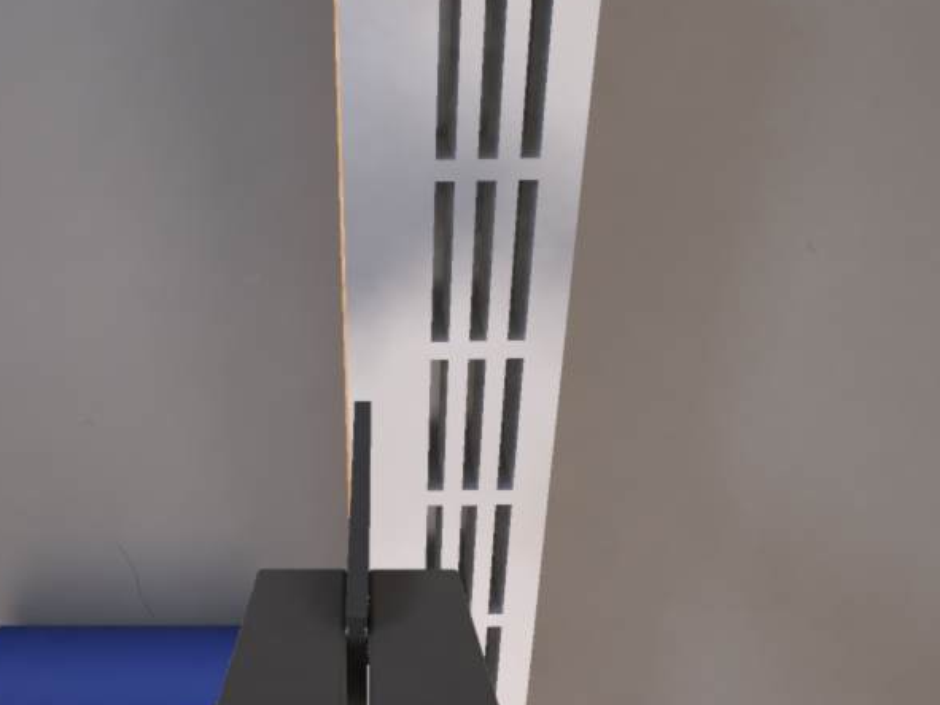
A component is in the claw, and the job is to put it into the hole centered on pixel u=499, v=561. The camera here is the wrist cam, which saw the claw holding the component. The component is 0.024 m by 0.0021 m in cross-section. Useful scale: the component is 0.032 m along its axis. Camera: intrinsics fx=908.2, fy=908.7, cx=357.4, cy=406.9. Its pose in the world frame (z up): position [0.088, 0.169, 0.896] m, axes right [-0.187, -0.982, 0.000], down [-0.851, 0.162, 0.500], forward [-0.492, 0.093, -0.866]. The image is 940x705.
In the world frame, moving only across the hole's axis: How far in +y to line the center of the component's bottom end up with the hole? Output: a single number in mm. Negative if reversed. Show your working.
Move right ≈ 18.6 mm, along [-0.04, -1.00, 0.00]
Move away from the camera ≈ 39.9 mm, along [-1.00, 0.04, 0.00]
y: 18.6 × -1.0 + 39.9 × 0.04 = -17.0 mm
Final answer: -17.0

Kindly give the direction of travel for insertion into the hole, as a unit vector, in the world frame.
[0.00, 0.00, -1.00]

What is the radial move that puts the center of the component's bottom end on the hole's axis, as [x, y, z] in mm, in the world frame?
[-40.6, -17.0, 0.0]

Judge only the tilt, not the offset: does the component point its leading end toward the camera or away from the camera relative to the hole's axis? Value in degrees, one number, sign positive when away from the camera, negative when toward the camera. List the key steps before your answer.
If it were straight, the component would be seen about 34° from end-on
It's seen about 45° from end-on
Its back end leans 45 - 34 = 11° away from the camera, so its leading end points toward the camera
Final answer: -11

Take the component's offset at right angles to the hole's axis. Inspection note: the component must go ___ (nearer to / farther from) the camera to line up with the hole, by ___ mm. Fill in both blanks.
Farther from, 39.9 mm

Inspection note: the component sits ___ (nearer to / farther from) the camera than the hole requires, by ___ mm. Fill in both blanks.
Nearer to, 39.9 mm

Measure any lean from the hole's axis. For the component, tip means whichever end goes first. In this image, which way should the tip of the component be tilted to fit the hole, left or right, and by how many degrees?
Left, 3 degrees

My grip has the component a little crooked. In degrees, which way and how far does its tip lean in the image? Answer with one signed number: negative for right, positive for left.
-3°

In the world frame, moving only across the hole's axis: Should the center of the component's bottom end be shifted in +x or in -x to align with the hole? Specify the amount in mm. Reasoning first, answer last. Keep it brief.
Move right ≈ 18.6 mm, along [-0.04, -1.00, 0.00]
Move away from the camera ≈ 39.9 mm, along [-1.00, 0.04, 0.00]
x: 18.6 × -0.04 + 39.9 × -1.0 = -40.6 mm
Final answer: -x, 40.6 mm

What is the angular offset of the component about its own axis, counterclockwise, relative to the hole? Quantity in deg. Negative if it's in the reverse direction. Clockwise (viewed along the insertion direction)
-1
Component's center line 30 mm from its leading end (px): (357, 668)
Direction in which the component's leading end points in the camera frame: [0.02, -0.65, 0.76]
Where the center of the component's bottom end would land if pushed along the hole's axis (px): (362, 377)
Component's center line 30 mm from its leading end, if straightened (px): (364, 633)
